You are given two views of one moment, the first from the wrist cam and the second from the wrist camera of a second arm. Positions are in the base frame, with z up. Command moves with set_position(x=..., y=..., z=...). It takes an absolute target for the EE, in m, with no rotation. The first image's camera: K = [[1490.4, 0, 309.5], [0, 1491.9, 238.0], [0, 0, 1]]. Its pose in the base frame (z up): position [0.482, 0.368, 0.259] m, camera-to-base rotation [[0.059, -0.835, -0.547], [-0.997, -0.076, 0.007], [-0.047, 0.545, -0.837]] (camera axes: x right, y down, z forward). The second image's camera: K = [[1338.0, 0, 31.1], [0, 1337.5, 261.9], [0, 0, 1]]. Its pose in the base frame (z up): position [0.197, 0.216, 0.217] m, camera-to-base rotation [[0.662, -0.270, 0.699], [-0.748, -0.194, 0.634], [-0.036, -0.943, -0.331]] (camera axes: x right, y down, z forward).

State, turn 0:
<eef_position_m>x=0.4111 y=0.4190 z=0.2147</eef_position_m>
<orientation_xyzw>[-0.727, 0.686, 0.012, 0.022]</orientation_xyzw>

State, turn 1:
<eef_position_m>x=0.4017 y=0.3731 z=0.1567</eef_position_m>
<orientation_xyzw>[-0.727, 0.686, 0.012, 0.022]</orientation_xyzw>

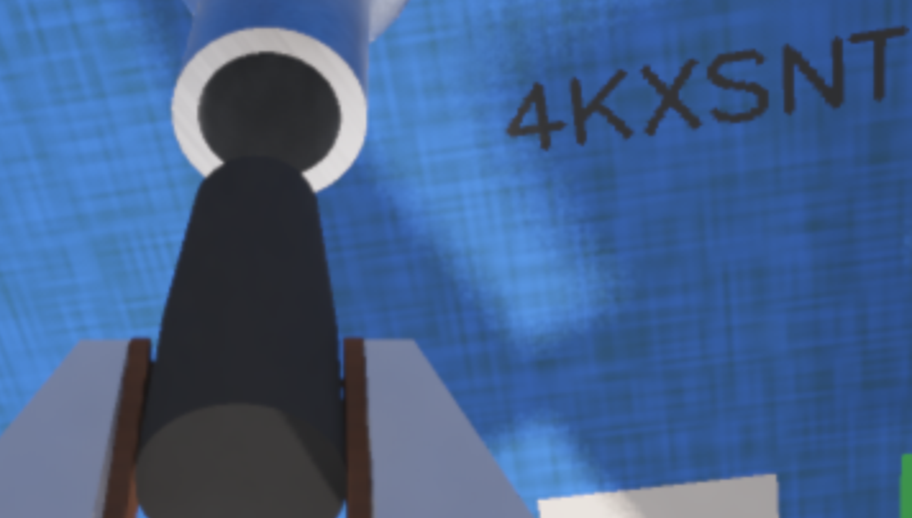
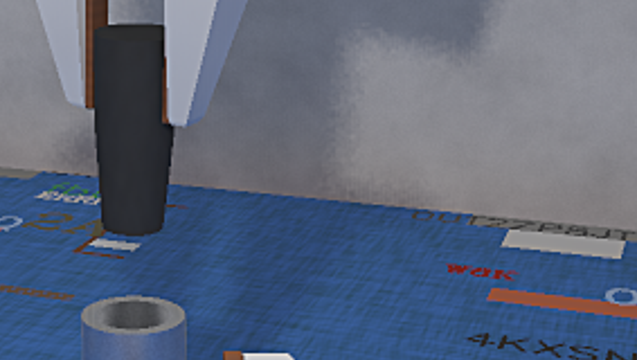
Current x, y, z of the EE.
x=0.4017 y=0.3731 z=0.1567

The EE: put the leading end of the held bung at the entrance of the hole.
set_position(x=0.4016, y=0.3732, z=0.1372)

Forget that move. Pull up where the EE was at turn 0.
x=0.4111 y=0.4190 z=0.2147
